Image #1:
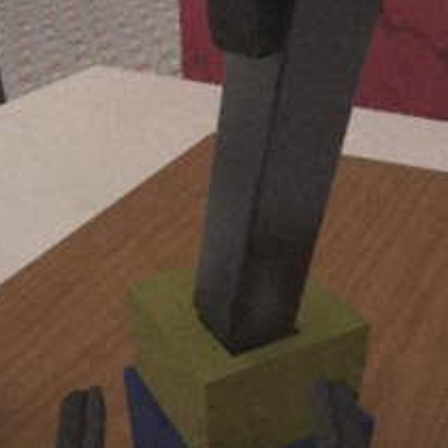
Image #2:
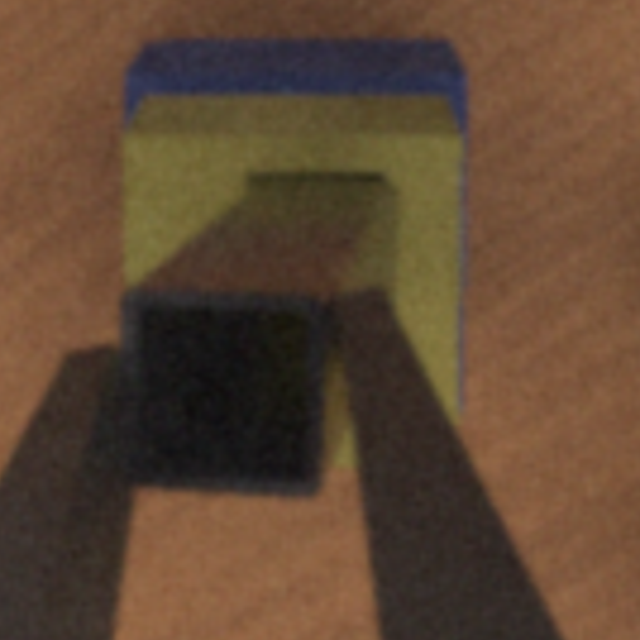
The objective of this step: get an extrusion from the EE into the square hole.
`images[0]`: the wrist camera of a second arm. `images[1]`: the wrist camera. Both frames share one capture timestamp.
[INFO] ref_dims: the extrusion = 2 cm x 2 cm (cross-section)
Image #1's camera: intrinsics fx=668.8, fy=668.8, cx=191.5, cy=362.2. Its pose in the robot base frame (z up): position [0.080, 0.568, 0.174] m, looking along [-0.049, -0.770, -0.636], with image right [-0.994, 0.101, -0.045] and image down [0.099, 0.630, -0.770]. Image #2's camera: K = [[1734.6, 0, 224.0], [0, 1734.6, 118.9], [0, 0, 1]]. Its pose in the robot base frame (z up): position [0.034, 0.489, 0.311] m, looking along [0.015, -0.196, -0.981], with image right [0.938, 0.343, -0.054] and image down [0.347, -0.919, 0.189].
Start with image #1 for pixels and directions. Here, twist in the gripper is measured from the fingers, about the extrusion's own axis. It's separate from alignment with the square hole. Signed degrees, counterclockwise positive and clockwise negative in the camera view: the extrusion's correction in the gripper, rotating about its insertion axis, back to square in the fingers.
13°
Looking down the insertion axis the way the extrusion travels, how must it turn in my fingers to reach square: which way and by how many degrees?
Counterclockwise, 13 degrees
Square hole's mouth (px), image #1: (247, 323)
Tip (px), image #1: (242, 316)
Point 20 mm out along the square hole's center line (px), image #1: (248, 256)
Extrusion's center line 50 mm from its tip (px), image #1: (280, 125)
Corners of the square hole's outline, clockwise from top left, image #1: (195, 315), (261, 293), (302, 332), (232, 357)
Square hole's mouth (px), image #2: (316, 241)
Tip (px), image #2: (326, 249)
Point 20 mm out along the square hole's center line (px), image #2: (316, 280)
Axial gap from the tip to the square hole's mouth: 2.5 mm
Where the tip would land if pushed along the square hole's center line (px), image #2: (326, 245)
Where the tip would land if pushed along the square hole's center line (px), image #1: (242, 324)
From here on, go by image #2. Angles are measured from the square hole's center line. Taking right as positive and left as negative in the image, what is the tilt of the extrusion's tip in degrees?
8°
